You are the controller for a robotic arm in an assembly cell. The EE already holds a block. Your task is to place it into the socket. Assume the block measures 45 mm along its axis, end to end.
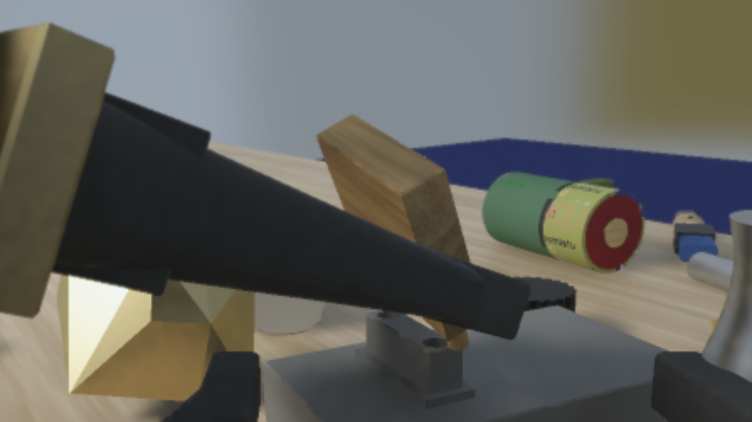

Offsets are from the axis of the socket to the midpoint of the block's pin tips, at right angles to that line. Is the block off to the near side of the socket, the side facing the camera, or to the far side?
near
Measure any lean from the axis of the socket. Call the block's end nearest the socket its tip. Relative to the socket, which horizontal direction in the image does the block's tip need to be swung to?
Left
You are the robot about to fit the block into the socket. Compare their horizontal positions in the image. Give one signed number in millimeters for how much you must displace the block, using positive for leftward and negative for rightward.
+4.4 mm
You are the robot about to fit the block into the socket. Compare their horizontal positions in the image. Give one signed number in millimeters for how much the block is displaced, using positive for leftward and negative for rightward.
-4.4 mm
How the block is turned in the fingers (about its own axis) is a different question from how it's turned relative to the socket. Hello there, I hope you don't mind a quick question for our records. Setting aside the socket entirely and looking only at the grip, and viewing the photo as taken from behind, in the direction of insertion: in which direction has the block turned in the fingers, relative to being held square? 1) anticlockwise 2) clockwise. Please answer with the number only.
2
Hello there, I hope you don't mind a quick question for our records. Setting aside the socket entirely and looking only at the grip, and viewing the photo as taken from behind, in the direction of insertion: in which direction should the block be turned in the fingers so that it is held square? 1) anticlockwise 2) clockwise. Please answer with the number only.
1
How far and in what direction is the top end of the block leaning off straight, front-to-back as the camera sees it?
26.0° toward the camera
